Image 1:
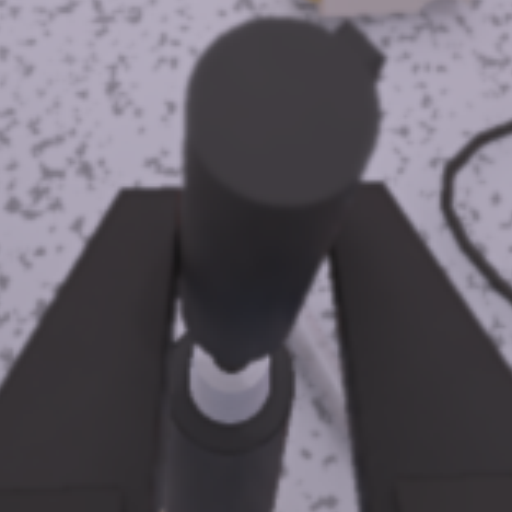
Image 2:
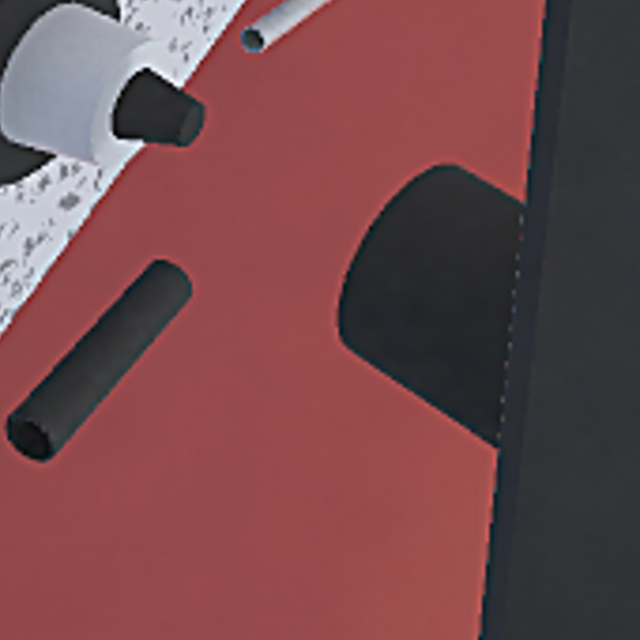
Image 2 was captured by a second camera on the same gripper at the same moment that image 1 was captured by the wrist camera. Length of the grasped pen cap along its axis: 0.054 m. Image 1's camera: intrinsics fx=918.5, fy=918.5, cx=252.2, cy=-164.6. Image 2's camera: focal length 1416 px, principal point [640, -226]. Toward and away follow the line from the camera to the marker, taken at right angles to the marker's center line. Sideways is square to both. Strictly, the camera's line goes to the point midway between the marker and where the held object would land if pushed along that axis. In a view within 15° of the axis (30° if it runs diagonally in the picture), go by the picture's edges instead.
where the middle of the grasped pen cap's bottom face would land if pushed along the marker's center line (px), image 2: [148, 159]

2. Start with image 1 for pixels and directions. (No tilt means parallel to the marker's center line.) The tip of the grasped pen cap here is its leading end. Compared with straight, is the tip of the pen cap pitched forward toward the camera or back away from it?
The tip is pitched back away from the camera.

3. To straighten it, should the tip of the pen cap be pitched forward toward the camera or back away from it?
The tip should be pitched forward toward the camera.
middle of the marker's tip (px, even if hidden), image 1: [233, 333]
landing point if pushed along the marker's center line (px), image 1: [231, 378]
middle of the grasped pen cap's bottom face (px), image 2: [404, 254]
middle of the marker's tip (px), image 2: [192, 125]

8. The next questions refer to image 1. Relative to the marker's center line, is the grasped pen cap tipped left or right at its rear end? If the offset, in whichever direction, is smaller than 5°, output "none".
none

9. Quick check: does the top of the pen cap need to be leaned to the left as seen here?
Yes.
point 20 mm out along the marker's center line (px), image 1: [240, 255]
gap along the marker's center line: 21.4 mm
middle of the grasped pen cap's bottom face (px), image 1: [239, 295]

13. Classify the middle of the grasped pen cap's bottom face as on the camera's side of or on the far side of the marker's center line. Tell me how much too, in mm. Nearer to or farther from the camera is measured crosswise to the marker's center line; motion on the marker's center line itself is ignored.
camera's side, 5.7 mm
